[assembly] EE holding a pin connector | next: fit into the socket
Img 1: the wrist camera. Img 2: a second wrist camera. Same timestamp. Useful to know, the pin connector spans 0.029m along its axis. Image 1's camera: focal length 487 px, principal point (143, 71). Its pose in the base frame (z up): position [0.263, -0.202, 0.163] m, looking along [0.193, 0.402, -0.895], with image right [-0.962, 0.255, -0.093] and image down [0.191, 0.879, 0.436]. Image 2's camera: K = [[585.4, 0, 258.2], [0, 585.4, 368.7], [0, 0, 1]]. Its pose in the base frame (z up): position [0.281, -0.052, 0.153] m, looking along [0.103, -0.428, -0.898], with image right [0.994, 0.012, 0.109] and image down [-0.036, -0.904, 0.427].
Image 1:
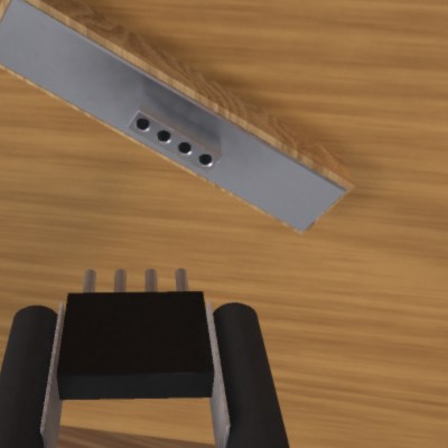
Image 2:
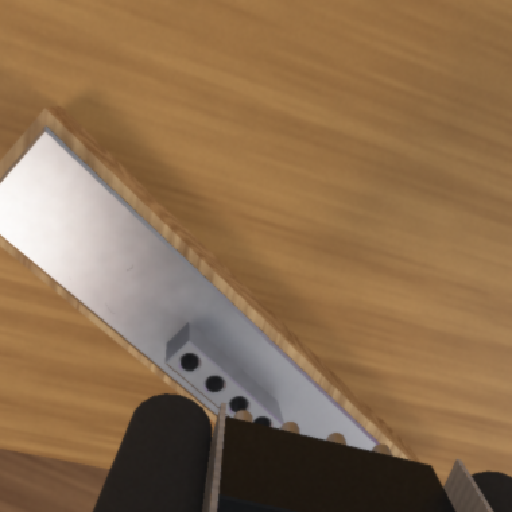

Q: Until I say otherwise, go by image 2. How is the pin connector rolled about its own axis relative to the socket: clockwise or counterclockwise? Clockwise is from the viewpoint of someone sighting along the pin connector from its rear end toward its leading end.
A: counterclockwise
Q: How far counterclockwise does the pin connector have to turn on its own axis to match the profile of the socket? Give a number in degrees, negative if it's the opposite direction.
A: -31
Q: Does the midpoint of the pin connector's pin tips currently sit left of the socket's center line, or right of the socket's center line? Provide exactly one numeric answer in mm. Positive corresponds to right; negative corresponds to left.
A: 14.5
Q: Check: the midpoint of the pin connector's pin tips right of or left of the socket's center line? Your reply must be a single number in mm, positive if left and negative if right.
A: -14.5
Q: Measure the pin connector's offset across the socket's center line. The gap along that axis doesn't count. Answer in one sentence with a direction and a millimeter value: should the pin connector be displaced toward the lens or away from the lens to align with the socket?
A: It should be displaced 9.8 mm away from the lens.
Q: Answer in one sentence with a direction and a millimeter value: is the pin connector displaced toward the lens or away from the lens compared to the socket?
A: It is displaced 9.8 mm toward the lens.
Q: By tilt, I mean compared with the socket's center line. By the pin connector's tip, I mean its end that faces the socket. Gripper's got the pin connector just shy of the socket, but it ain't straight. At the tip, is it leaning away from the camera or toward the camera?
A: Away
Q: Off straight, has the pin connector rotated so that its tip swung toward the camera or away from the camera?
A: Away from the camera
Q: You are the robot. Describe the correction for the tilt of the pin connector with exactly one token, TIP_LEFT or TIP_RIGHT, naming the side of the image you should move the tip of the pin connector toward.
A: TIP_LEFT
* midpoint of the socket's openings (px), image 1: (174, 142)
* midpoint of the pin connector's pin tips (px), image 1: (135, 272)
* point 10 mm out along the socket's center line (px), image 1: (173, 161)
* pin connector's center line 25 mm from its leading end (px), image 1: (135, 367)
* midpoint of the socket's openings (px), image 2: (227, 395)
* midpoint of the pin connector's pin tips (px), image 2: (312, 435)
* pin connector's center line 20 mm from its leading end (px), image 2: (327, 507)
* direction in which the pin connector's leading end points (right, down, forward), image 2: [-0.01, -0.38, 0.92]
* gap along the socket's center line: 39.1 mm
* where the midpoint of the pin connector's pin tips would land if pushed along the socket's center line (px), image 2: (279, 344)
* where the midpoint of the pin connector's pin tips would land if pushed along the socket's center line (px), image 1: (148, 179)
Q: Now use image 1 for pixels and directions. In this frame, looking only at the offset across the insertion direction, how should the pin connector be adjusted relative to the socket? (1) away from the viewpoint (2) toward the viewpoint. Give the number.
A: 2
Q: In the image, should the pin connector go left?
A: No
